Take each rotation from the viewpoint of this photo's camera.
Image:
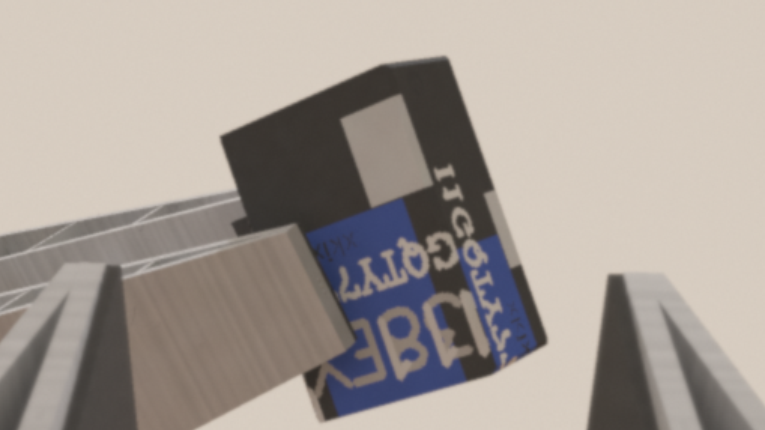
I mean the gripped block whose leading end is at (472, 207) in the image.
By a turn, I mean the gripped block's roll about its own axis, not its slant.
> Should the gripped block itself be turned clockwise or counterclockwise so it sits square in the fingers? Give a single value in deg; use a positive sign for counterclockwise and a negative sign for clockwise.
12.5
